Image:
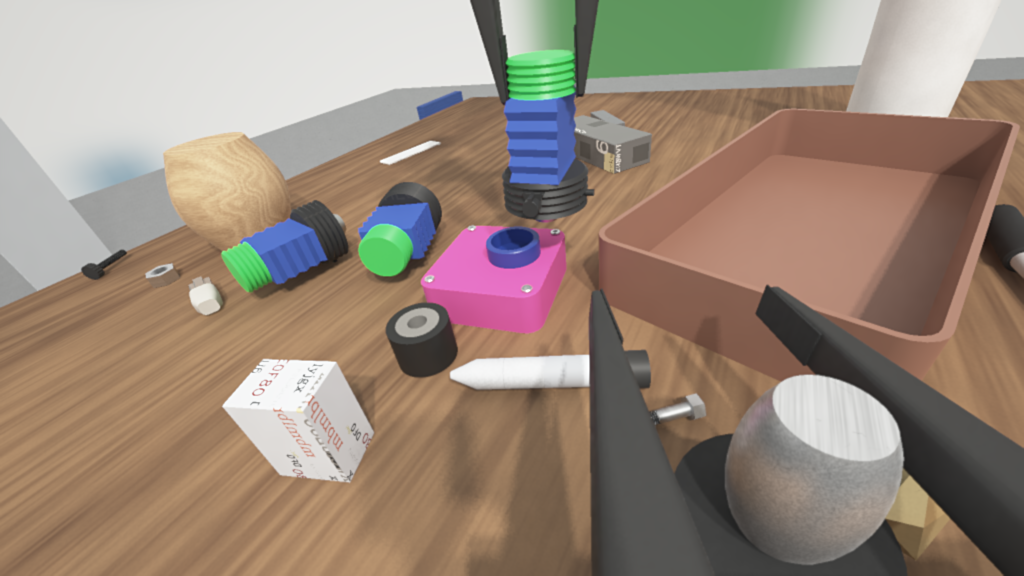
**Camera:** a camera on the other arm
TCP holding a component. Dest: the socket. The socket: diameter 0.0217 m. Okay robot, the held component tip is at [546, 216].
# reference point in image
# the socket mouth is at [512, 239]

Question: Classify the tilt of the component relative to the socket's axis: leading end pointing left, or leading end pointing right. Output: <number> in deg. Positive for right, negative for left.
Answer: -2.6
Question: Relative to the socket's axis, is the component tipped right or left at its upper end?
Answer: right
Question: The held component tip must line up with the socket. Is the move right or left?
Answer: left
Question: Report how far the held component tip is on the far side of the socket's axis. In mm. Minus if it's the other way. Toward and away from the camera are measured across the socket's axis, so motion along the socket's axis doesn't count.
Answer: 0.2
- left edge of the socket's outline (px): [490, 241]
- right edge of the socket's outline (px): [533, 236]
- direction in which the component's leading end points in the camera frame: [0.09, 0.80, 0.59]
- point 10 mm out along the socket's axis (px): [509, 220]
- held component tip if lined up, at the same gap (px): [509, 221]
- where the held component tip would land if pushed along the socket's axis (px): [547, 234]
